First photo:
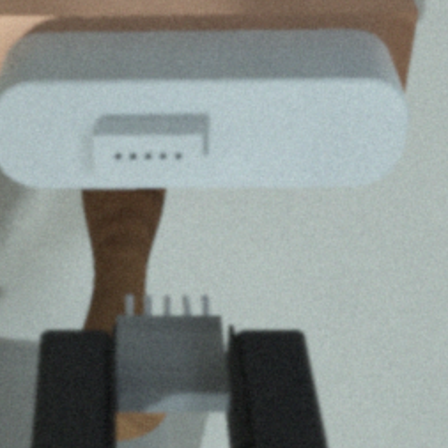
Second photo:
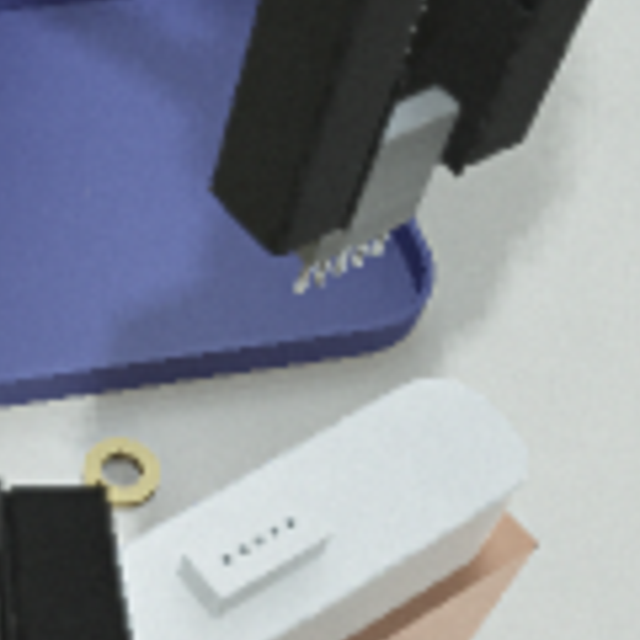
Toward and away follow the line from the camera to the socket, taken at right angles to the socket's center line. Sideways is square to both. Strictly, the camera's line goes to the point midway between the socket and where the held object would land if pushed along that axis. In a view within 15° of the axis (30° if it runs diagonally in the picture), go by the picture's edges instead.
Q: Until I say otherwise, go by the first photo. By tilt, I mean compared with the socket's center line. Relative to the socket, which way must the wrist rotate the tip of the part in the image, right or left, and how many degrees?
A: Right, 2 degrees

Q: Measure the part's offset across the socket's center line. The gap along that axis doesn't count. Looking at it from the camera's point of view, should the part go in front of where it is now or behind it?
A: behind

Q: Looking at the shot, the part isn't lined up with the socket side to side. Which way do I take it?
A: Left
